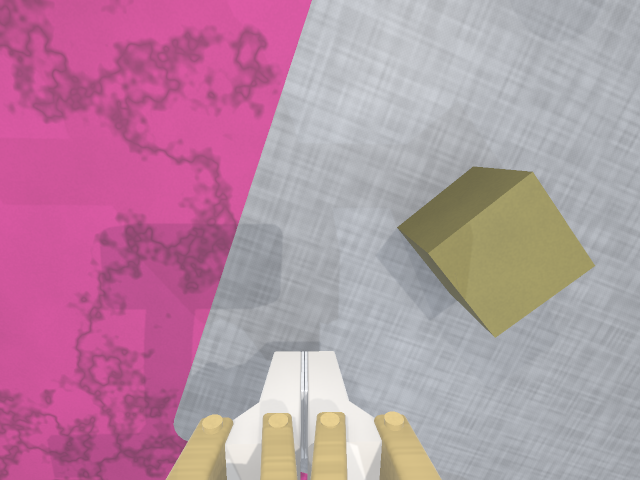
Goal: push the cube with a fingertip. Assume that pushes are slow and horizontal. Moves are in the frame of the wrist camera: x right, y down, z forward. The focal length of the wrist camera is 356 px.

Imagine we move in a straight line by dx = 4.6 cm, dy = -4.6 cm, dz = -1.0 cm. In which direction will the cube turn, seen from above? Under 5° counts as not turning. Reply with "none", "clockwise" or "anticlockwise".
clockwise
